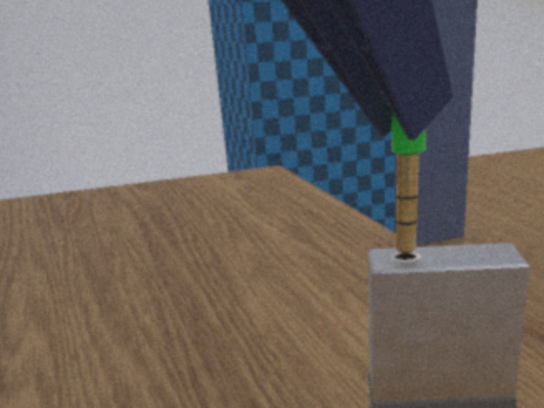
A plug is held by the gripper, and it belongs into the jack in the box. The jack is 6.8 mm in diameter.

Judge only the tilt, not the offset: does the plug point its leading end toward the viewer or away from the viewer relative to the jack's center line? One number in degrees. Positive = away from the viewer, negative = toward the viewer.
-1
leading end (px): (405, 251)
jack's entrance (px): (405, 256)
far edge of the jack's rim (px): (405, 253)
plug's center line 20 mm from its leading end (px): (407, 185)
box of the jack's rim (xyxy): [394, 253, 416, 260]
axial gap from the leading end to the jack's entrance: 1.7 mm
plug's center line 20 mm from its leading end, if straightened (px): (406, 185)
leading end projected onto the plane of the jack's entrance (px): (405, 256)
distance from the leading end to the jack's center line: 0.0 mm
